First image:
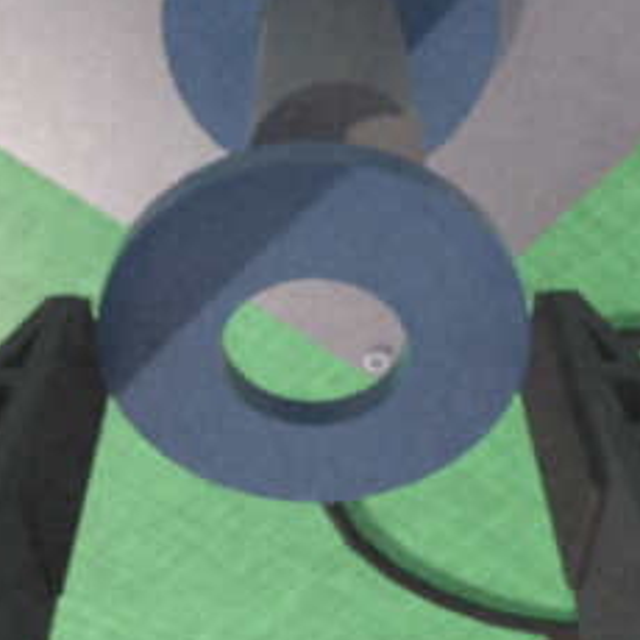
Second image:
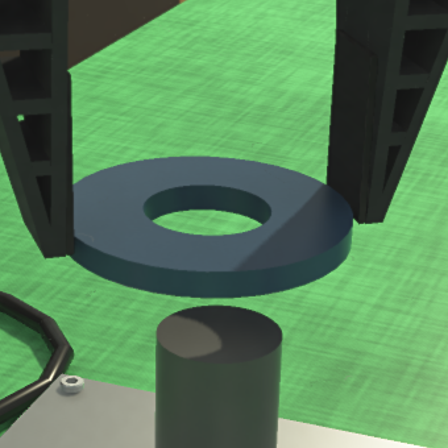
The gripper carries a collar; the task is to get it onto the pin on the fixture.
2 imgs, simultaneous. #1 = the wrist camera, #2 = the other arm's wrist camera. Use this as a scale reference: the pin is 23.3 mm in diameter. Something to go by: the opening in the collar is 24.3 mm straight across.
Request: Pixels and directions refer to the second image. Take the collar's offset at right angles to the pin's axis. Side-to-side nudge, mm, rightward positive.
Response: 2.9 mm
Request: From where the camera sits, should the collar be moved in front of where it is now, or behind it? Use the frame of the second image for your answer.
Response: in front
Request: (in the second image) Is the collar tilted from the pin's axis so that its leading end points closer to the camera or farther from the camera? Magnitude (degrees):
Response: 0.0°
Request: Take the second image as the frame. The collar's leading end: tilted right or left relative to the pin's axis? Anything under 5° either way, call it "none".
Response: none
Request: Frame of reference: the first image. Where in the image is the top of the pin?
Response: x=336, y=168
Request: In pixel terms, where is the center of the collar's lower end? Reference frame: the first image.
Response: x=314, y=332
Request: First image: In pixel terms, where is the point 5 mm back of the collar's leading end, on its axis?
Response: x=314, y=356
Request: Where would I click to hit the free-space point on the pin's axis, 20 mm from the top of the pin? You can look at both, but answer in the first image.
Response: x=340, y=253
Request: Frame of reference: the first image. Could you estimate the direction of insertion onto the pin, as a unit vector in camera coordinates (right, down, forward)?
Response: [-0.02, -0.66, 0.75]
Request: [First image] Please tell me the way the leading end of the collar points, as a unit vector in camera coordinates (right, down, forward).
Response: [-0.02, -0.66, 0.75]
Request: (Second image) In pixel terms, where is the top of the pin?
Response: x=219, y=333
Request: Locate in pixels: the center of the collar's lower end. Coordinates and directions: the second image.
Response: x=207, y=234
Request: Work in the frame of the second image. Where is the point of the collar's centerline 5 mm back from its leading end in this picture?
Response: x=207, y=210
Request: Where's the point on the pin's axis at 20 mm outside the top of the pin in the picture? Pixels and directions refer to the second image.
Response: x=222, y=234
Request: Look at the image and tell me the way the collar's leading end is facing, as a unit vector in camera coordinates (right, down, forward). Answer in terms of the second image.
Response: [-0.08, 0.88, 0.46]
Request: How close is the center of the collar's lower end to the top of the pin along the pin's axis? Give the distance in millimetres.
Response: 11.9 mm
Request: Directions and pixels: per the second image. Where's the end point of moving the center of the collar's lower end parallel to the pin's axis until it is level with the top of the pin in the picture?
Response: x=205, y=290
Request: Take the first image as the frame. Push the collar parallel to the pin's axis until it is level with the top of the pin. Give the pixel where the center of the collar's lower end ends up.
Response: x=313, y=280
